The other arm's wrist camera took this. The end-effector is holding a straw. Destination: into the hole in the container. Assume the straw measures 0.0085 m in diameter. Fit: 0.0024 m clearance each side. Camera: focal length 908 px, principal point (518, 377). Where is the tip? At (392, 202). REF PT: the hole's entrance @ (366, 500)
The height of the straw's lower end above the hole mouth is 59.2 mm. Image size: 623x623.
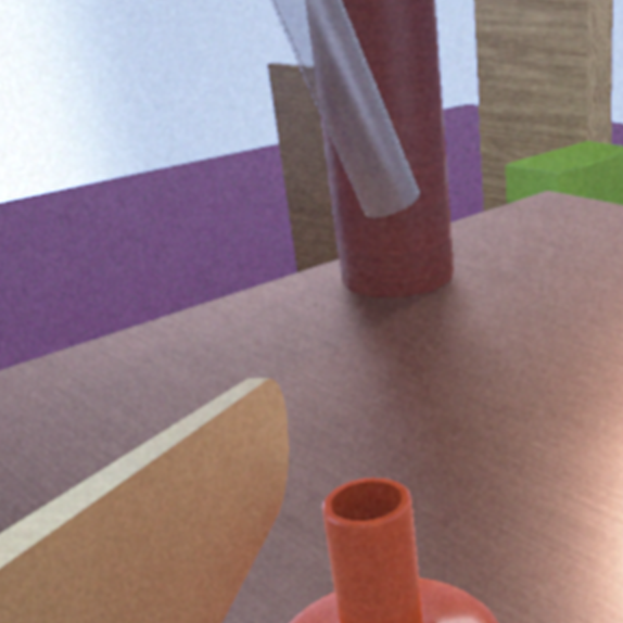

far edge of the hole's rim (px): (365, 481)
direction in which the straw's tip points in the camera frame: [0.30, 0.78, 0.55]
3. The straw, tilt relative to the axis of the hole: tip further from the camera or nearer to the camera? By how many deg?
6° further
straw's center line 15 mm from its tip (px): (350, 106)
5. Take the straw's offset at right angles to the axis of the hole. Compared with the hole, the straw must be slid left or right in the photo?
Left
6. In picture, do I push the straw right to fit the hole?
No
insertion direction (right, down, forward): [0.03, 0.90, 0.44]
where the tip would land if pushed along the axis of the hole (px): (422, 532)
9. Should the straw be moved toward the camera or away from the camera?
away from the camera
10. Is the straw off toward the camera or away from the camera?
toward the camera
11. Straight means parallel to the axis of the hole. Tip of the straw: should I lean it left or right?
Left.
